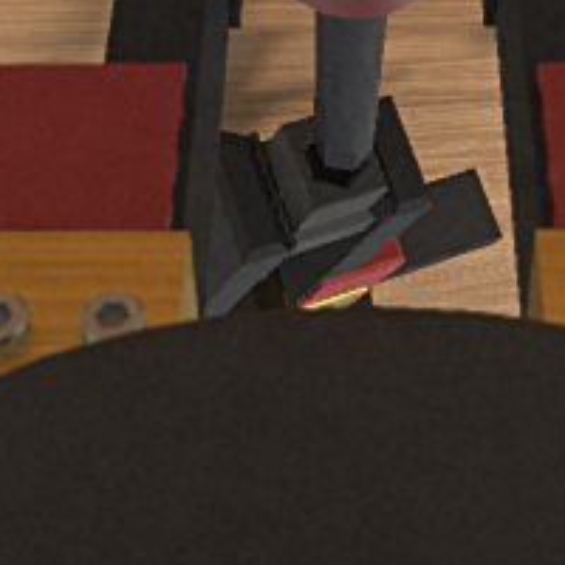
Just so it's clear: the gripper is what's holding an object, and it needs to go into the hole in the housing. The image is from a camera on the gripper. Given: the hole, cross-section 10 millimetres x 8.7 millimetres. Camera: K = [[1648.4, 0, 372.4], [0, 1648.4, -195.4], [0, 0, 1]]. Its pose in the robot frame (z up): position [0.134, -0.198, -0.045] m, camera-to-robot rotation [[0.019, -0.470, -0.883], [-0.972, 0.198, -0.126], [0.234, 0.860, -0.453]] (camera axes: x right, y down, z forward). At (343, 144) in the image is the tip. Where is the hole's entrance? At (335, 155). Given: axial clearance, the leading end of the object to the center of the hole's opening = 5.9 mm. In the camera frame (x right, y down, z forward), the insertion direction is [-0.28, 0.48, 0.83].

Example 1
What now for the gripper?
Swing the object's rear end 14.0 degrees right, pivoting on its tip. Then slide it straight in.
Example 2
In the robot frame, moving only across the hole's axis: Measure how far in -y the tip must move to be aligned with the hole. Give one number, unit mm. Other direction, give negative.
0
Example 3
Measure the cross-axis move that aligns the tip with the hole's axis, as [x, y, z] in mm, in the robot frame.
[-0.1, -0.3, -0.1]
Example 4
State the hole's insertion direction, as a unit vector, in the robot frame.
[-0.97, 0.26, -0.03]
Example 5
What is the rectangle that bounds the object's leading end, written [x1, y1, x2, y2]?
[319, 122, 367, 167]
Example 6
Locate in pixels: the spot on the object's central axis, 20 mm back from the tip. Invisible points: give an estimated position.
(346, 98)
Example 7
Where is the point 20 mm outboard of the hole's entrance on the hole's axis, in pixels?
(370, 114)
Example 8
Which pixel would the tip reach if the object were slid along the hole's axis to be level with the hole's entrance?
(333, 156)
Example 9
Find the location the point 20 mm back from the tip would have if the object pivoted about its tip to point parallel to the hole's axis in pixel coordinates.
(380, 102)
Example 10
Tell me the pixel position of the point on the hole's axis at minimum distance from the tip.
(345, 144)
